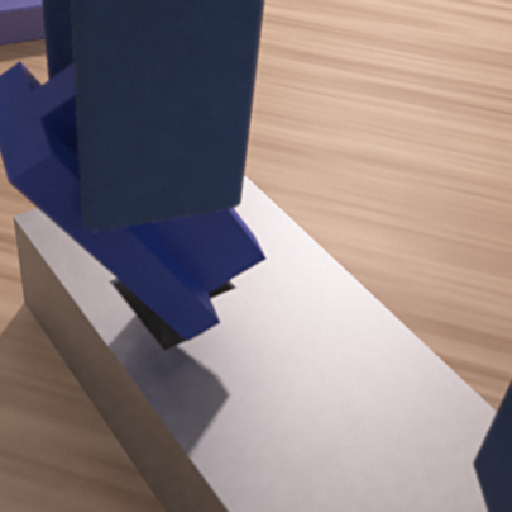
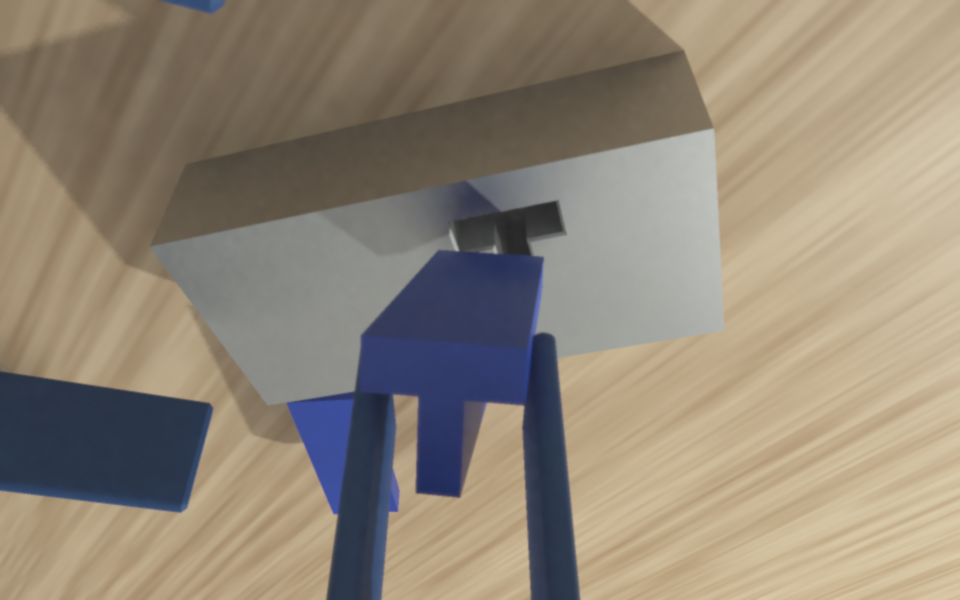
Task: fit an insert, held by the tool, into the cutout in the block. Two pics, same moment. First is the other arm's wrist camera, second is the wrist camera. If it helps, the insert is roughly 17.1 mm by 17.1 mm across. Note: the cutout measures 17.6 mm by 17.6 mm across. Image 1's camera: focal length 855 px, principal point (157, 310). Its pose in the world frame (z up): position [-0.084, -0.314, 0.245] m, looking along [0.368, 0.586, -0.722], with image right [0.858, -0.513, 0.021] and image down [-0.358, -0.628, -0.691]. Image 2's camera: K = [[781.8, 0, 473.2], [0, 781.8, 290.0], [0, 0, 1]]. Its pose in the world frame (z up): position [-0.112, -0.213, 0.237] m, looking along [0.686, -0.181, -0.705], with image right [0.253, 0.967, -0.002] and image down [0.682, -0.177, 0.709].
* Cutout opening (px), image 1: (181, 295)
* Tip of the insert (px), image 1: (215, 274)
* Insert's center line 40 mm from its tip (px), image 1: (89, 134)
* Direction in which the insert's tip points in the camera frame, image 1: [0.45, 0.40, 0.80]
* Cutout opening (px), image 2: (513, 252)
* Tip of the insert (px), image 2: (488, 304)
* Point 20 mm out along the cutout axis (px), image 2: (518, 343)
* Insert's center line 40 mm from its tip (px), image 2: (452, 391)
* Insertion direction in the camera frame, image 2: [0.00, -0.71, 0.70]
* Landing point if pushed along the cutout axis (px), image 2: (487, 270)
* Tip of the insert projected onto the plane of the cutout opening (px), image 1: (212, 308)
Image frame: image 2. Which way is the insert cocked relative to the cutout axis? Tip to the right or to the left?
Right
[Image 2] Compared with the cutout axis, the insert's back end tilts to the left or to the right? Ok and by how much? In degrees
Left, 5°
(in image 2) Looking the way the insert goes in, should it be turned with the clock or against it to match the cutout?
Against it
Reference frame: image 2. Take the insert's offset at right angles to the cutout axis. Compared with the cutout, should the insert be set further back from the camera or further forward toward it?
Further forward
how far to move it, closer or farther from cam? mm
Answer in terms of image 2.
closer, 3.9 mm
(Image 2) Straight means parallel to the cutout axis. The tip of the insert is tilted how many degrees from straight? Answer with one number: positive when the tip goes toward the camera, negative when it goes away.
-32°
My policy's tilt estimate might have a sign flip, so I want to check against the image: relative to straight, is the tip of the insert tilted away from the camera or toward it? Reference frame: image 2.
The tip is tilted away from the camera.
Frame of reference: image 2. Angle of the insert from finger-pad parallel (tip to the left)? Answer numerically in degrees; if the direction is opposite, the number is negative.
-7
